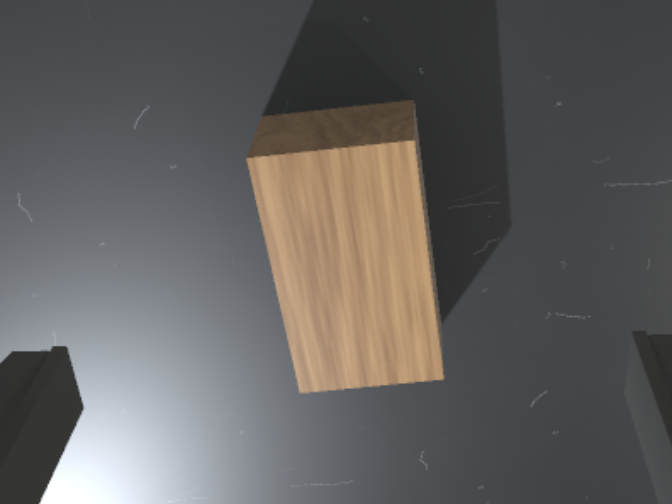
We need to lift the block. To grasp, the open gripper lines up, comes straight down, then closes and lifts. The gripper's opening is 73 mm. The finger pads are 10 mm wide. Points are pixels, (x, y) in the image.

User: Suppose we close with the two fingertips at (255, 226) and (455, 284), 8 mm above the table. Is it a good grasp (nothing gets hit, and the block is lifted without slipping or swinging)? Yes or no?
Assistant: Yes
